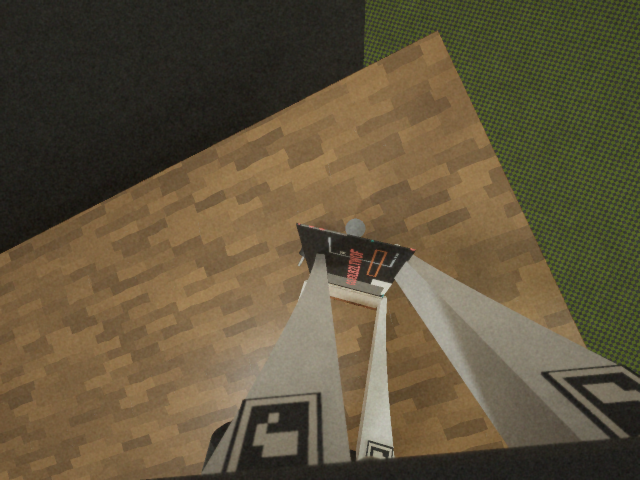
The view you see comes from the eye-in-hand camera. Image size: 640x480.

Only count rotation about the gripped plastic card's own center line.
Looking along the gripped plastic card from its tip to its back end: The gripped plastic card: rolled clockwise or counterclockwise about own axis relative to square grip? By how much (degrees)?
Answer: 21° counterclockwise
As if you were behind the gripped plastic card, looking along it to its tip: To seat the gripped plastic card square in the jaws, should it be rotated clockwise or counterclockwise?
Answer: Counterclockwise
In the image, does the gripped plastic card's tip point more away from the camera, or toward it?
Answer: Away
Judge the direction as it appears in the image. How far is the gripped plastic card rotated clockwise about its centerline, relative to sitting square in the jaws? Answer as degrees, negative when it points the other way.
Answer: 21
